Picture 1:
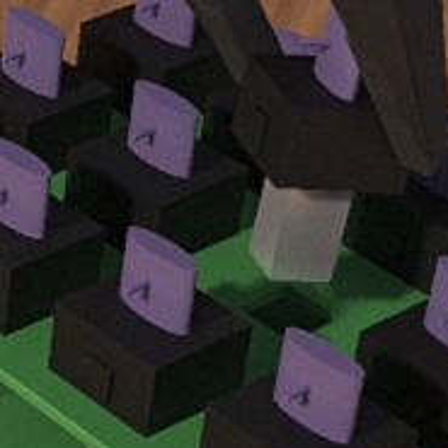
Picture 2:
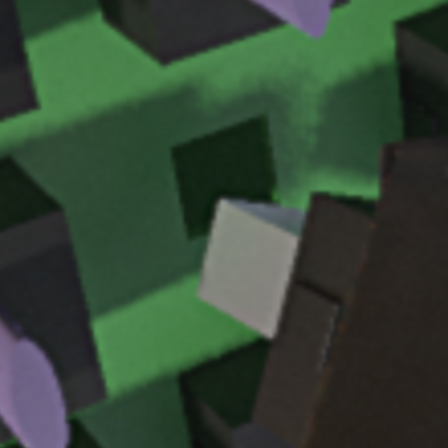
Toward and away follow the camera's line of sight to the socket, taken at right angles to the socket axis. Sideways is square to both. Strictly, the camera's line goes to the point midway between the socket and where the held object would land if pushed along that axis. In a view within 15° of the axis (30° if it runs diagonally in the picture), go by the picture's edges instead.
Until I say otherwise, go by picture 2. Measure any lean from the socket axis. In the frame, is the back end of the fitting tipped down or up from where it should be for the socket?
up
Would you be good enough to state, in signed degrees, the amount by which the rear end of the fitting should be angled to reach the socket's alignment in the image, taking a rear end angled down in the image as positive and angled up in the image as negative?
+9°
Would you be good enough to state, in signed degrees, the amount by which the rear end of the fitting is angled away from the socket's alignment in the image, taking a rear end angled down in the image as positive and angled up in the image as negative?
-9°
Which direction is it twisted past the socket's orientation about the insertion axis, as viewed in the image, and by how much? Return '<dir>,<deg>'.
clockwise,29
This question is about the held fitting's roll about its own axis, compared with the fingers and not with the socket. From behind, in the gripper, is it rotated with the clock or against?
with
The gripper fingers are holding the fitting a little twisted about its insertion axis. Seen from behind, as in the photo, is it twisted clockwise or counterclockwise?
Clockwise
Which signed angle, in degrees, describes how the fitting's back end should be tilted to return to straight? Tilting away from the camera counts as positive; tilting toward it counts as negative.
-3°
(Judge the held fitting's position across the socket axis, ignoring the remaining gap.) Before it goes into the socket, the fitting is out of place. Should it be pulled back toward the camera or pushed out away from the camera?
Pushed out
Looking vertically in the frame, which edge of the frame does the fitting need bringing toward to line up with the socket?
The top edge
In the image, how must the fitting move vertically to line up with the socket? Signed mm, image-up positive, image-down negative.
+5.0 mm
